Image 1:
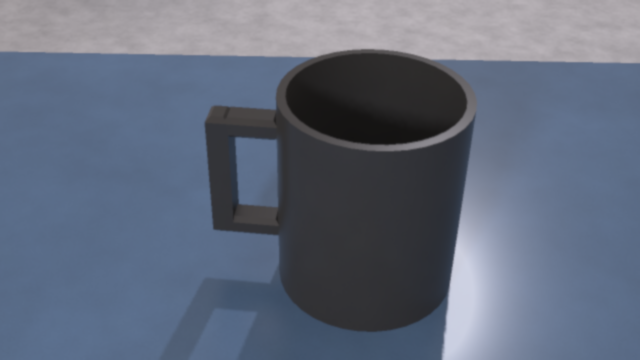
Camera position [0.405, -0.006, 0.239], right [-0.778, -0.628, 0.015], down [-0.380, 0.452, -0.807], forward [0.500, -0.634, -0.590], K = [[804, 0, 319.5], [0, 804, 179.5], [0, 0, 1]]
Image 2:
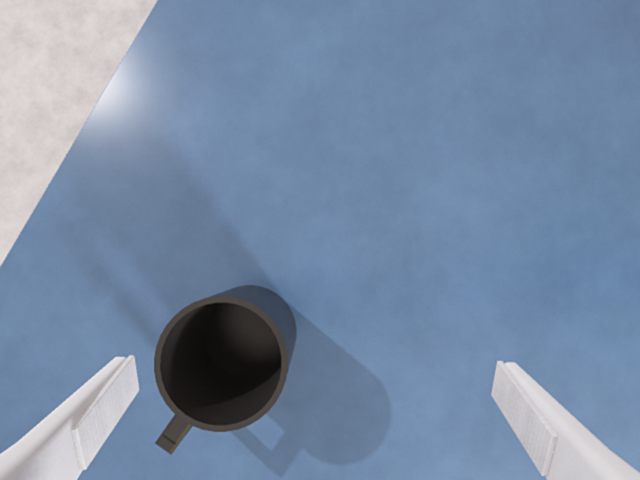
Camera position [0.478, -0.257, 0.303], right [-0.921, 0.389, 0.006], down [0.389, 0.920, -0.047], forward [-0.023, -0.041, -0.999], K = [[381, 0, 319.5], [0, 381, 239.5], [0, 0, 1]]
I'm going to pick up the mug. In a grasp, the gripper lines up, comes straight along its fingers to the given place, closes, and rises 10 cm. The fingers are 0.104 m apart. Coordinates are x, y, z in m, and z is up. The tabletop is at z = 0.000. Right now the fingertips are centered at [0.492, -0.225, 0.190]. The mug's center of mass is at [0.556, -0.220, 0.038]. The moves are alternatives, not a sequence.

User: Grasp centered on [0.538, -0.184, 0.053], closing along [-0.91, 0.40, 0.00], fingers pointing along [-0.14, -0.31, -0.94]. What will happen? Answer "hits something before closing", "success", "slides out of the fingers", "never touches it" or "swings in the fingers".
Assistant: hits something before closing

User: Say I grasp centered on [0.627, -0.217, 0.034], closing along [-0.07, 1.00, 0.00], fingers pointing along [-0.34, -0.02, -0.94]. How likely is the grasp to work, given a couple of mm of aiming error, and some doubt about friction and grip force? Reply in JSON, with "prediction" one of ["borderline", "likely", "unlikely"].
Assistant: {"prediction": "unlikely"}

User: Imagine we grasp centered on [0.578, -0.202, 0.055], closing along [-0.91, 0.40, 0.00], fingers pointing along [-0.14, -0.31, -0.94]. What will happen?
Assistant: It's held firmly, and lifts cleanly.

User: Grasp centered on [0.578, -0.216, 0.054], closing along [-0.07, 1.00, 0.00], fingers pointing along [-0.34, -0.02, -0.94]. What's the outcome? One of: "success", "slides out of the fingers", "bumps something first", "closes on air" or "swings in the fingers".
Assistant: success

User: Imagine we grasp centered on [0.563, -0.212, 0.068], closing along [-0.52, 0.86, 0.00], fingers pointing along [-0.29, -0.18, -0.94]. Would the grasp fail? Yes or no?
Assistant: No
